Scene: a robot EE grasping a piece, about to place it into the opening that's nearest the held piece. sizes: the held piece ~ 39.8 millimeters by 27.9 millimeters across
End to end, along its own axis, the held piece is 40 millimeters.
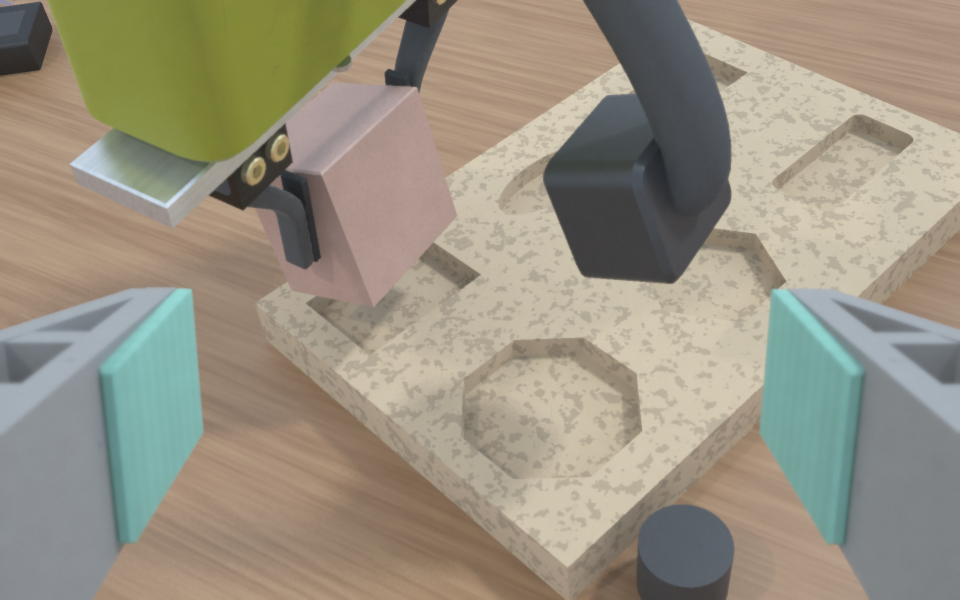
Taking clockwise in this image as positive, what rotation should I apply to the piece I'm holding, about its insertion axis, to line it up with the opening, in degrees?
+16.3°
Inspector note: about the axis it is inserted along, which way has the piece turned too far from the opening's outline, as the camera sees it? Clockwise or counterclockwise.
counterclockwise
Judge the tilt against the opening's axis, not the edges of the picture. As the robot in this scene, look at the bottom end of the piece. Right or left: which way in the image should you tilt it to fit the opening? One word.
left
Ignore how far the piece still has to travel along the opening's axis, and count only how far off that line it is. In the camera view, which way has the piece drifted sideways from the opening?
To the left
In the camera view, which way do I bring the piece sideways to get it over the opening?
To the right
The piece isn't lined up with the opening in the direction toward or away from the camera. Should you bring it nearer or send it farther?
Farther
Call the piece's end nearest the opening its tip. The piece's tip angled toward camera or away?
toward
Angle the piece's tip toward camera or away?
away
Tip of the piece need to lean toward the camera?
No
